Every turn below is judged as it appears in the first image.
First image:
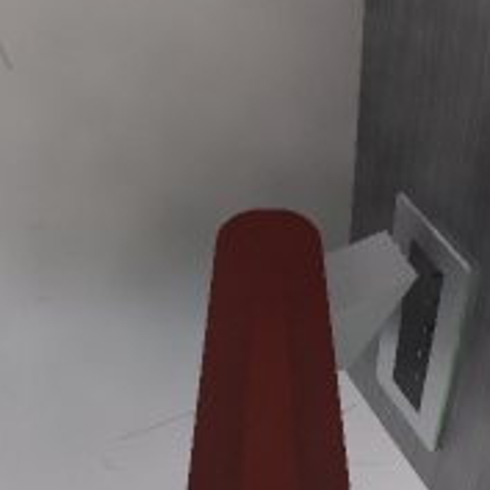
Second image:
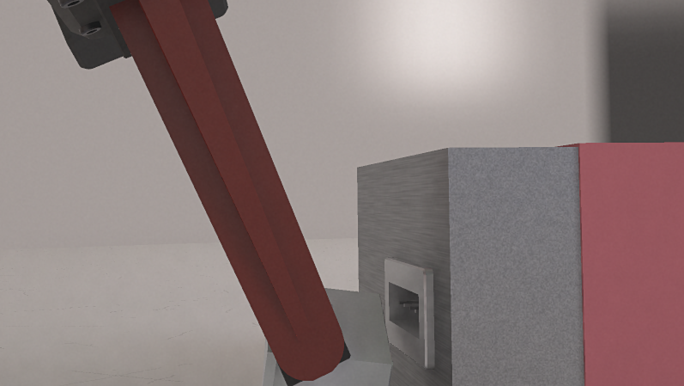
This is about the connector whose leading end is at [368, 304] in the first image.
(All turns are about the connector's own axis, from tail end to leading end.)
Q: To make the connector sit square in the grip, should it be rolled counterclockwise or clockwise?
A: counterclockwise
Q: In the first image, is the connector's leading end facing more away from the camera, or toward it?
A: away
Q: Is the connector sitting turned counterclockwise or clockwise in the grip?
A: clockwise
